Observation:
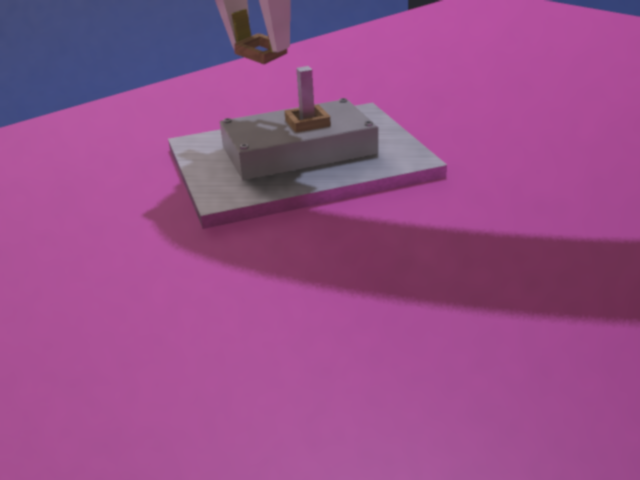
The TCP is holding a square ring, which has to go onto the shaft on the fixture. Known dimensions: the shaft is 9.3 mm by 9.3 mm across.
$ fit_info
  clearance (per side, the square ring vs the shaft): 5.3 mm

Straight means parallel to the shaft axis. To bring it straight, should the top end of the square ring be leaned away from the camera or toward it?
Lean it 6 degrees away from the camera.
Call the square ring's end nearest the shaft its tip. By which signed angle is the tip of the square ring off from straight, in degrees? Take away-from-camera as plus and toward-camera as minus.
+6°
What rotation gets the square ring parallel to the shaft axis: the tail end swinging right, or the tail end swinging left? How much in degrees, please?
6 deg left
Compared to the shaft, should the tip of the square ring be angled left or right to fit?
Right.
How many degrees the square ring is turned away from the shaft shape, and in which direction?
36° counterclockwise
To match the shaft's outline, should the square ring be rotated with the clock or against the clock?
with
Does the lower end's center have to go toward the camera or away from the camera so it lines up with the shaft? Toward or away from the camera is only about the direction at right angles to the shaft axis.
Toward
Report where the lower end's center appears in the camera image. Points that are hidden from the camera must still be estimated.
(261, 53)
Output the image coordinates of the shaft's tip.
(304, 68)
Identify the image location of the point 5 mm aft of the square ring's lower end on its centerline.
(261, 47)
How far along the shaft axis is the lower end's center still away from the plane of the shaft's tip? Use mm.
9.8 mm
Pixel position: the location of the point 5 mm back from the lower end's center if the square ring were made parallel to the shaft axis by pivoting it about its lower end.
(260, 46)
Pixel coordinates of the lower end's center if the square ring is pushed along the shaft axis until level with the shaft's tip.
(262, 66)
